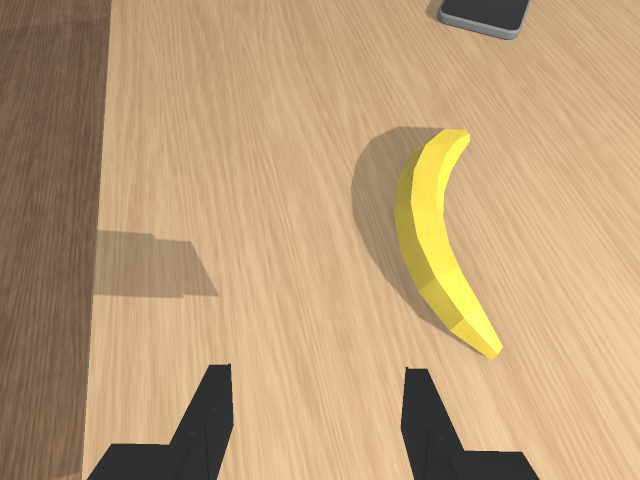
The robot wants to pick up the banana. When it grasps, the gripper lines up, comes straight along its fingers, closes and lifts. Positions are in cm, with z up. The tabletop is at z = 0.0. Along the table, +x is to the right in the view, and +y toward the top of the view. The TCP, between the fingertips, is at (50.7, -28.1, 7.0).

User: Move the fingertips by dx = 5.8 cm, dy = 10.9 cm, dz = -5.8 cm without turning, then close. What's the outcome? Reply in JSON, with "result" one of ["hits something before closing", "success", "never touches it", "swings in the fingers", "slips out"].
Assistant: {"result": "success"}

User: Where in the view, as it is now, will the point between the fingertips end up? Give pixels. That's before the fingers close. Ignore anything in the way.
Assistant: (419, 205)

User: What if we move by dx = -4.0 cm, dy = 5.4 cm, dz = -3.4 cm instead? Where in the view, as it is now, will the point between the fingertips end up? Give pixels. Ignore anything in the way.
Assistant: (226, 275)

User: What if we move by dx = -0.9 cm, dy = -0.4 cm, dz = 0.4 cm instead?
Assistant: (283, 409)

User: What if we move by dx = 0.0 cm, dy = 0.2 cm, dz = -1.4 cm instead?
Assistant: (316, 396)
